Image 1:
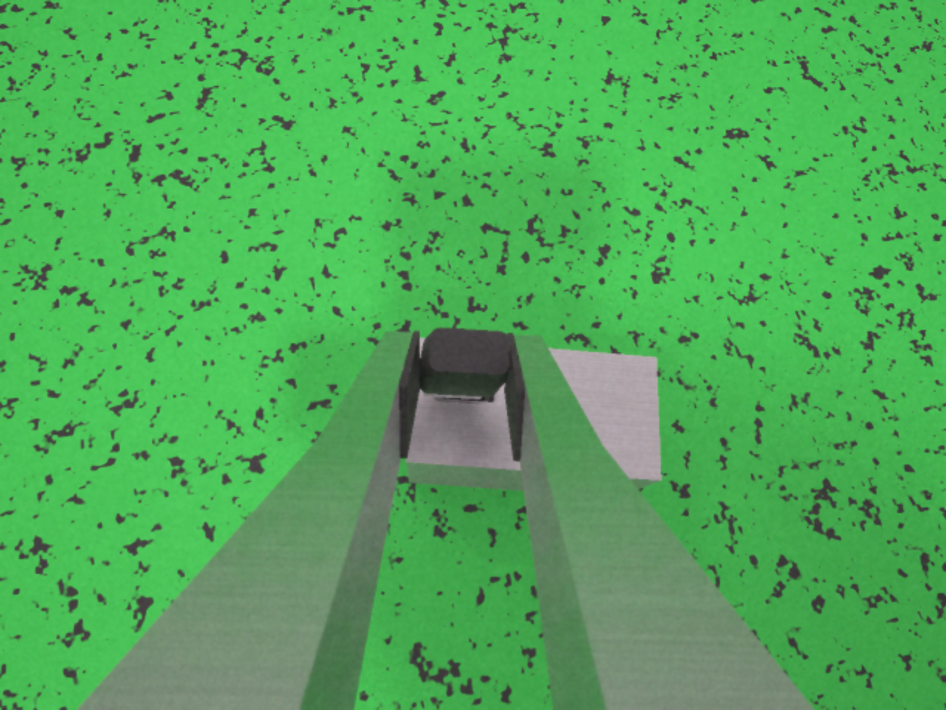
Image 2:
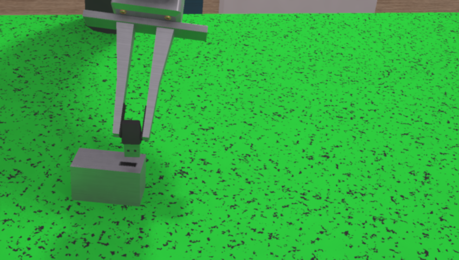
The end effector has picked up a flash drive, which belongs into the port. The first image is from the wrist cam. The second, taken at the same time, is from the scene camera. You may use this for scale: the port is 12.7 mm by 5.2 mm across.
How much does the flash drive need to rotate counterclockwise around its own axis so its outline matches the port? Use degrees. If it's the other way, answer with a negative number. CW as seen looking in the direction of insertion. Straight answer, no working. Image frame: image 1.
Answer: -2
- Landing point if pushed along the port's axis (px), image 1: [451, 395]
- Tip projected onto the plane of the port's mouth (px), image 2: [132, 163]
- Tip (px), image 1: [452, 387]
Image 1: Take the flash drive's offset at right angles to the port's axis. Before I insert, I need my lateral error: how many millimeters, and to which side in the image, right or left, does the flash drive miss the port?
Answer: 2.8 mm, left
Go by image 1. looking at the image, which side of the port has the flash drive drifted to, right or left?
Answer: left
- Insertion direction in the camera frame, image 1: [-0.07, 0.33, 0.94]
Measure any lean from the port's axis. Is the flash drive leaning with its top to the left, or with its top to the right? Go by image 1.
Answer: Top to the right
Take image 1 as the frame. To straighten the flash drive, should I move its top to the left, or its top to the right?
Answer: Top to the left
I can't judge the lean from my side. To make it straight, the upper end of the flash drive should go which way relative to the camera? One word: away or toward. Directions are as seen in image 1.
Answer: away
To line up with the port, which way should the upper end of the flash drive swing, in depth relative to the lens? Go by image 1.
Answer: Away from the lens
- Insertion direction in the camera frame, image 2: [-0.09, 0.86, 0.50]
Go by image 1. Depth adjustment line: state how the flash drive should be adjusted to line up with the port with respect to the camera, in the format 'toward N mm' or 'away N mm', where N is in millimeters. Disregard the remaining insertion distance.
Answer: away 2.2 mm
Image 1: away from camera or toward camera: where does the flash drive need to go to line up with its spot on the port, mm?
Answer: away from camera, 2.2 mm
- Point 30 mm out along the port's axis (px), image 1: [476, 340]
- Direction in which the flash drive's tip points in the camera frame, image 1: [-0.13, 0.25, 0.96]
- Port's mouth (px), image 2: [128, 164]
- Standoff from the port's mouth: 6.8 mm
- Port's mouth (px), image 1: [465, 388]
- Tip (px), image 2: [132, 155]
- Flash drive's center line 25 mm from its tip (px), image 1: [466, 357]
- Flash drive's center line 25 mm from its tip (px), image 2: [131, 126]
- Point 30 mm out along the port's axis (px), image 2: [128, 131]
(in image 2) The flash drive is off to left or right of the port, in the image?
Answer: Right
